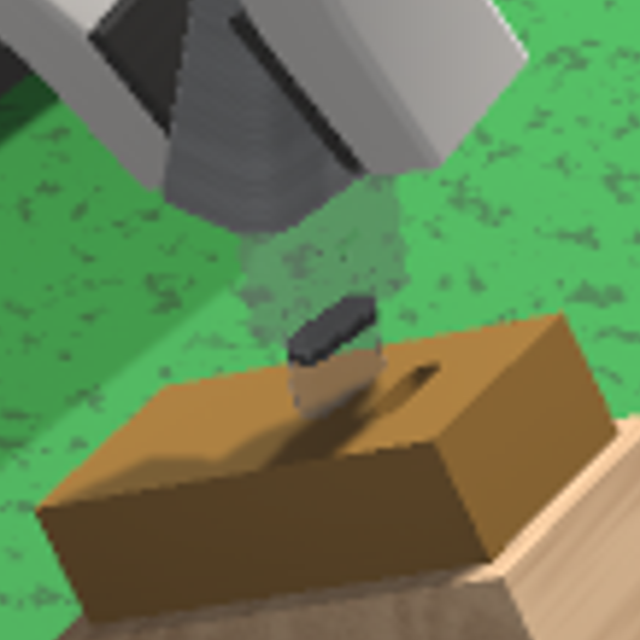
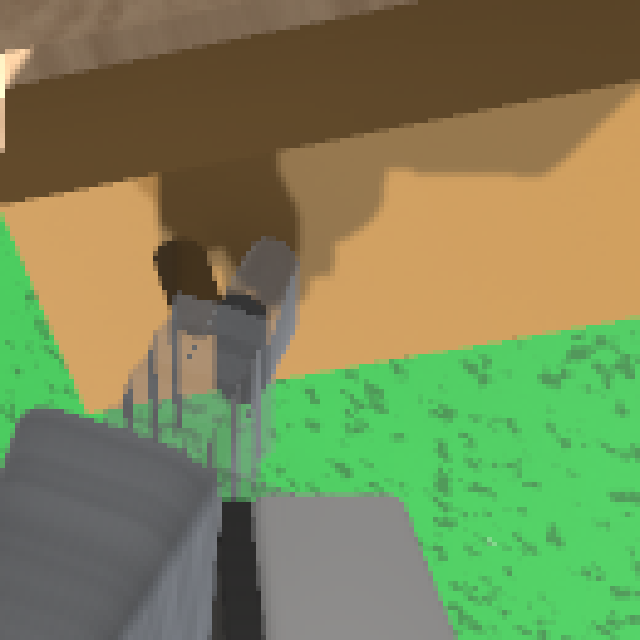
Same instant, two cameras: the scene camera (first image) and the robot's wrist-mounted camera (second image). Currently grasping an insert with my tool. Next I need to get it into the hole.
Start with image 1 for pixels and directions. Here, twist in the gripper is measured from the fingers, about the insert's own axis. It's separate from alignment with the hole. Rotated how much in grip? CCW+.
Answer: +4°

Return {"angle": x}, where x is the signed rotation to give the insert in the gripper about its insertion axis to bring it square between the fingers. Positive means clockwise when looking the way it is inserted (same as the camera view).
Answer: {"angle": 4}

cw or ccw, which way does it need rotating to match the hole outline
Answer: ccw

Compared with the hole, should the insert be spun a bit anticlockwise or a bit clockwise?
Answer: anticlockwise

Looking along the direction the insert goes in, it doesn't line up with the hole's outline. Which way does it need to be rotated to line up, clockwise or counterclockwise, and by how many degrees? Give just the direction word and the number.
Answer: counterclockwise 13

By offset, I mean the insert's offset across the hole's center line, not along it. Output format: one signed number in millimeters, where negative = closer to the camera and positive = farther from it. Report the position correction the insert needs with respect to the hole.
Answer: -4.0

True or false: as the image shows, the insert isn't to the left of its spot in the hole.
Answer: False

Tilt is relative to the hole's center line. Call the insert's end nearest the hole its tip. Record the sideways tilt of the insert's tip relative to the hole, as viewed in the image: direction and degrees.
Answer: Left, 15°

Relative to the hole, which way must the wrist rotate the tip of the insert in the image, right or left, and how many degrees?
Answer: Right, 15 degrees

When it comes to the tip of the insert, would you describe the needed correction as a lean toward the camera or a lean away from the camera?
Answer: Toward
